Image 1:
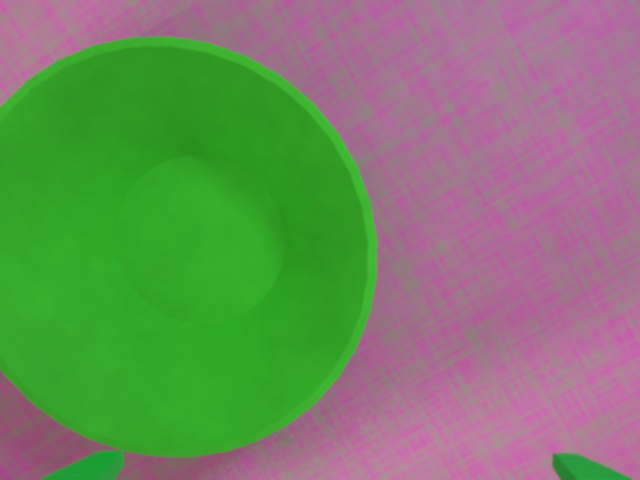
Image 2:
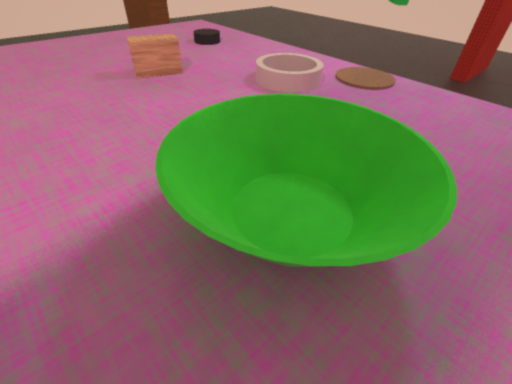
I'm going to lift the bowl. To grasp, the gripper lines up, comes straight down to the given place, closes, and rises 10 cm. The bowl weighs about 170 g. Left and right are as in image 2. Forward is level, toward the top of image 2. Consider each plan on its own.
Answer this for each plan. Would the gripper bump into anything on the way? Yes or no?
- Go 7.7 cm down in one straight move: No
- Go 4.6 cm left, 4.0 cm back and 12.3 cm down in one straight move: Yes
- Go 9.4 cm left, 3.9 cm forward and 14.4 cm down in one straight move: Yes
